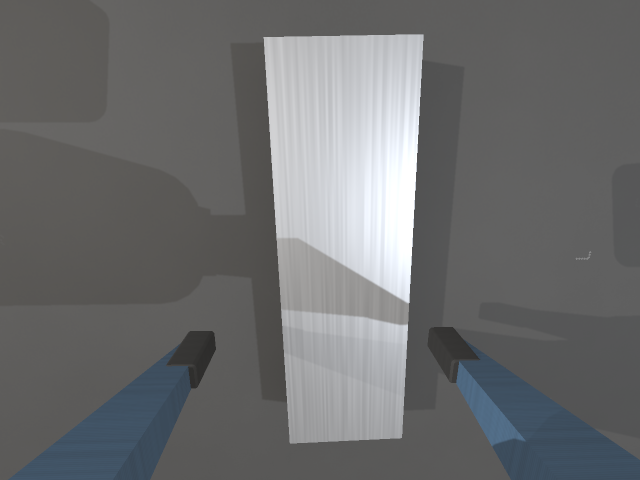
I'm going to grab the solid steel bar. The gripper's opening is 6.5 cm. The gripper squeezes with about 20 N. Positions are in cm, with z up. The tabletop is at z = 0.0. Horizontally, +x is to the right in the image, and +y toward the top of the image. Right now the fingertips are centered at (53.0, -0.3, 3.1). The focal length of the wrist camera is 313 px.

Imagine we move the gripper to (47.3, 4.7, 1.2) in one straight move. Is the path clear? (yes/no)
no
